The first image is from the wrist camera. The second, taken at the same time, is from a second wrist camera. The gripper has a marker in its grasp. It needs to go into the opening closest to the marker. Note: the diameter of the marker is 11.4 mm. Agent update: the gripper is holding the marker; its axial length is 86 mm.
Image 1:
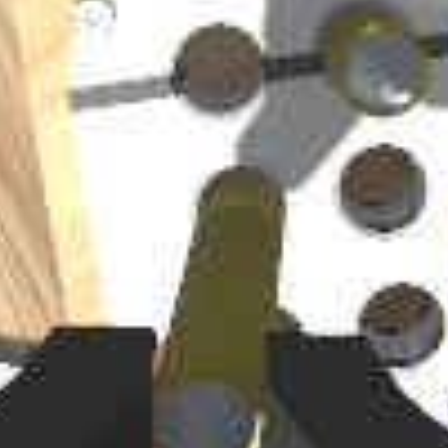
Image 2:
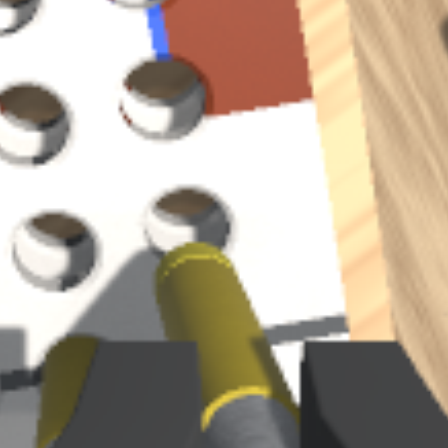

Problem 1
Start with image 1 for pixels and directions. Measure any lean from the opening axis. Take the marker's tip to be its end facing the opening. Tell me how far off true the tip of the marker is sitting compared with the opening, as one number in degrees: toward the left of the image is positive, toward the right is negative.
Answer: -4°
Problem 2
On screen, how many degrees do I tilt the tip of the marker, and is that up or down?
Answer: 7°, down
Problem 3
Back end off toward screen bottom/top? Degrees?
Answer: Toward screen bottom, 7°
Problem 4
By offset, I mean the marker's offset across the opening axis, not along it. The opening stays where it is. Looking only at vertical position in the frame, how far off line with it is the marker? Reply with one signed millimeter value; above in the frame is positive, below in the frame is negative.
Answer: +0.9 mm
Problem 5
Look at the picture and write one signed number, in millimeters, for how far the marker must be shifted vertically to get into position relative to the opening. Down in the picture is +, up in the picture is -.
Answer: +0.9 mm
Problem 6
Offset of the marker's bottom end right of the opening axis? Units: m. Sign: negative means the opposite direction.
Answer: -0.0004
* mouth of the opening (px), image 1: x=242, y=210
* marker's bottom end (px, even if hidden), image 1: x=239, y=228
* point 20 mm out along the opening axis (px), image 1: x=243, y=240
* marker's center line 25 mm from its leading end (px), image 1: x=227, y=296
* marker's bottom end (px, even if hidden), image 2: x=194, y=281
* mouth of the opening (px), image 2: x=187, y=231
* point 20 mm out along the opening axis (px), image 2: x=191, y=284
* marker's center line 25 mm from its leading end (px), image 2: x=213, y=335
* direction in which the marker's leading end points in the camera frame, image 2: [-0.06, -0.35, 0.94]
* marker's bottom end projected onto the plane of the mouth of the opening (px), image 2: x=190, y=237
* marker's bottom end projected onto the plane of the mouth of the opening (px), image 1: x=239, y=204
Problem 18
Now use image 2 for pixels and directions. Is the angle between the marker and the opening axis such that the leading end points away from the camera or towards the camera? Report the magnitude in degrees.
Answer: 7 degrees away
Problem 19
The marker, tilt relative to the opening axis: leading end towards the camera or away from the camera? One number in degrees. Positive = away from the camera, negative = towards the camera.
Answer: +7
